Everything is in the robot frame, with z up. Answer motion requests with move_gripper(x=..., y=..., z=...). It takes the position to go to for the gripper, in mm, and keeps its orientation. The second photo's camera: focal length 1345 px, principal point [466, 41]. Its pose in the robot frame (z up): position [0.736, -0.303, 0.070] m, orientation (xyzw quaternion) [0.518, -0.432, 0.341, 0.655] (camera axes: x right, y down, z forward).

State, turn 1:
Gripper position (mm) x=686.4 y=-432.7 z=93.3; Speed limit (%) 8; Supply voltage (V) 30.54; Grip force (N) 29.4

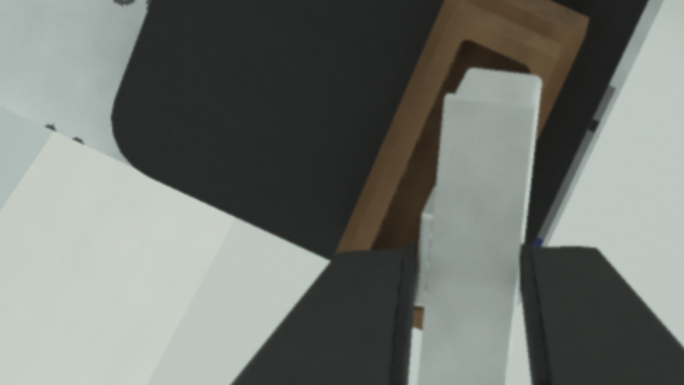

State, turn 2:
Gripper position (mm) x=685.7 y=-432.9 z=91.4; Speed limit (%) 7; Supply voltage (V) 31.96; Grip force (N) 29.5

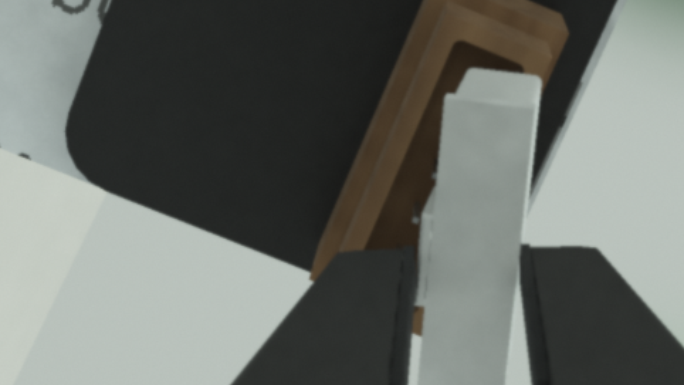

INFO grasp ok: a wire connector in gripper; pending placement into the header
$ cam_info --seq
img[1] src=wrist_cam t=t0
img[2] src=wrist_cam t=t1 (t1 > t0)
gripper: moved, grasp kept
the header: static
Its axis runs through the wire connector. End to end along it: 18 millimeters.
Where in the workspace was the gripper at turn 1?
x=686.4 y=-432.7 z=93.3
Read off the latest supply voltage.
31.96 V
